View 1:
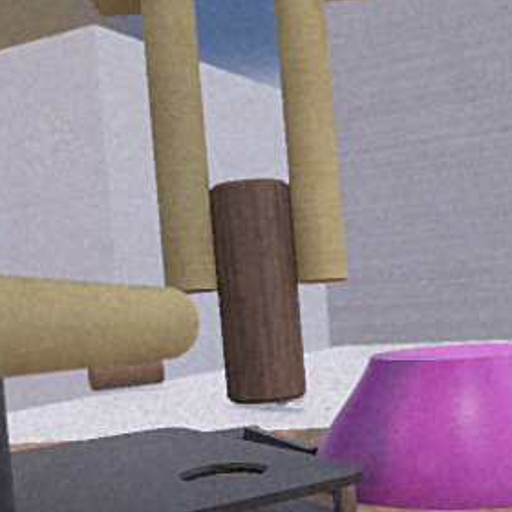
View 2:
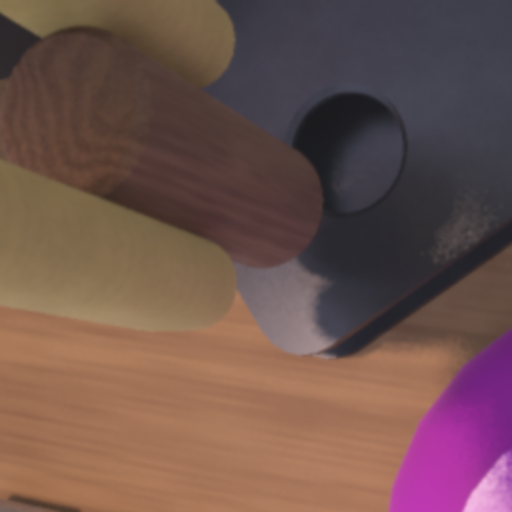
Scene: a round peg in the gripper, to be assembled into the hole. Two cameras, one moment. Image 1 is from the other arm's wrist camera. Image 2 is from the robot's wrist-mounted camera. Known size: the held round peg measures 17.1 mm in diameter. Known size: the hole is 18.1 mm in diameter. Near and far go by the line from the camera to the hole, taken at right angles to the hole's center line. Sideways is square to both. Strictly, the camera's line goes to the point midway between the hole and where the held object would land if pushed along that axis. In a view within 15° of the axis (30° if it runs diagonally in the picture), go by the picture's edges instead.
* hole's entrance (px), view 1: (223, 472)
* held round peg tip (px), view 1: (267, 398)
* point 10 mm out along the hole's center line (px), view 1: (220, 427)
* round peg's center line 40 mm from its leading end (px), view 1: (251, 211)
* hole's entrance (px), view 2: (343, 150)
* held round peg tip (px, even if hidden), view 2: (267, 207)
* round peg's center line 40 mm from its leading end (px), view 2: (102, 128)
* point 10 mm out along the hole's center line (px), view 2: (319, 133)
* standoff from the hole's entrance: 0.016 m
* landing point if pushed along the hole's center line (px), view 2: (312, 227)
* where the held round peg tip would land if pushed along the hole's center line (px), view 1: (273, 473)
